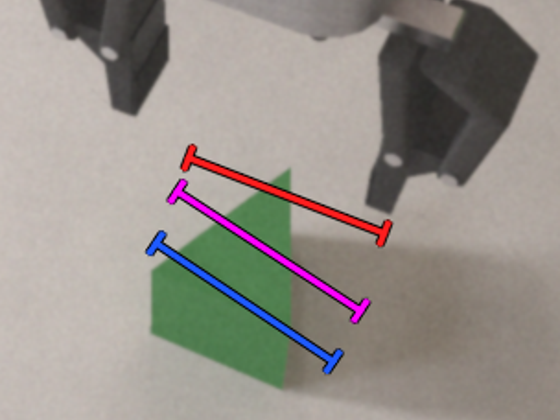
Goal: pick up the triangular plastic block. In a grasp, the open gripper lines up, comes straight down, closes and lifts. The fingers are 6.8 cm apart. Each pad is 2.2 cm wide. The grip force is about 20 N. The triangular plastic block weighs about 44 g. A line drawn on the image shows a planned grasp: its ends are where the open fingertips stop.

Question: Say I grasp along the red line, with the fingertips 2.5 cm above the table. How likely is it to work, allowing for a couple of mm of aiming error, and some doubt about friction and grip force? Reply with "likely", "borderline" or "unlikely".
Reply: likely
